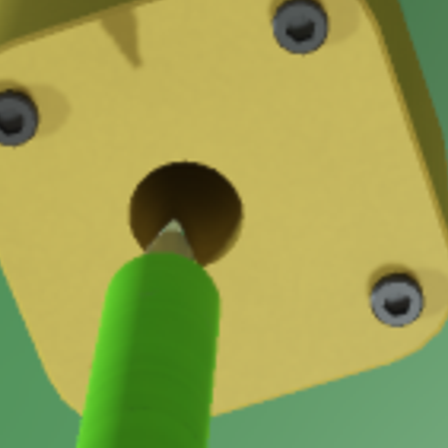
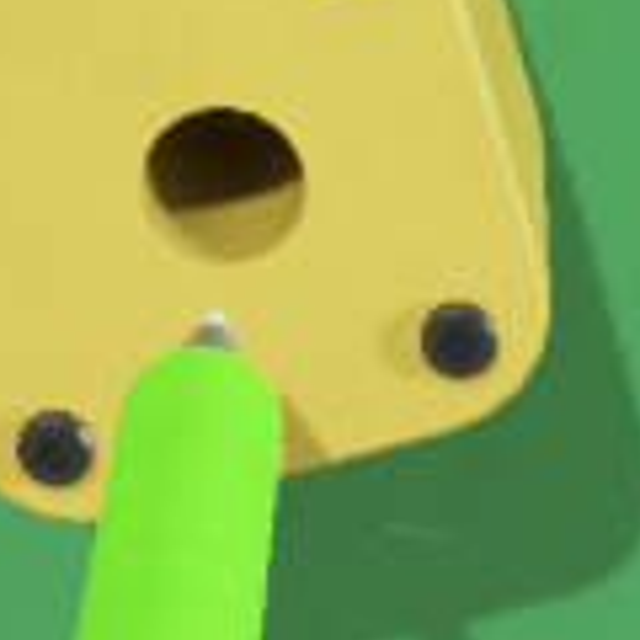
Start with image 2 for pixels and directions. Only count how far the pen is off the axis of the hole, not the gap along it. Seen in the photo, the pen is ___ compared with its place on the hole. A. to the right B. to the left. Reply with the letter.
A

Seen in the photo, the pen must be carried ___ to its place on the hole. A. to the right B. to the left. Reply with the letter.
B

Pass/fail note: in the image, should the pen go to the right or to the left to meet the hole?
To the left

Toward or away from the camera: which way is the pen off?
Away from the camera

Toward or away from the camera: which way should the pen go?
Toward the camera
